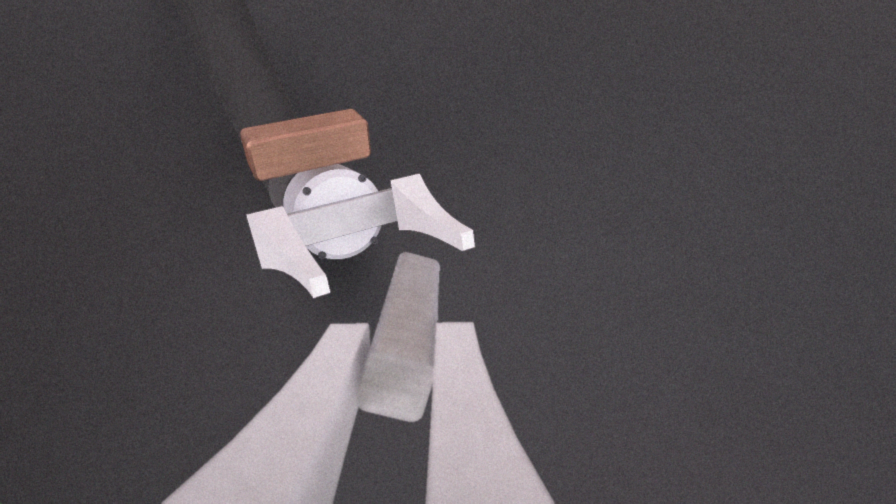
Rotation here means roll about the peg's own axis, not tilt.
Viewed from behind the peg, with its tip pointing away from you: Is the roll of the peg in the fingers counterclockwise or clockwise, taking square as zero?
clockwise
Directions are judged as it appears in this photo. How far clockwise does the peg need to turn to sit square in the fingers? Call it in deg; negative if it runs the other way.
-16
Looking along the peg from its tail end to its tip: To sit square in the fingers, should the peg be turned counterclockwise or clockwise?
counterclockwise
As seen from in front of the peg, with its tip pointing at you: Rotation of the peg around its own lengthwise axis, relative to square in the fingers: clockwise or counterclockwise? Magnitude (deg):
16 degrees counterclockwise
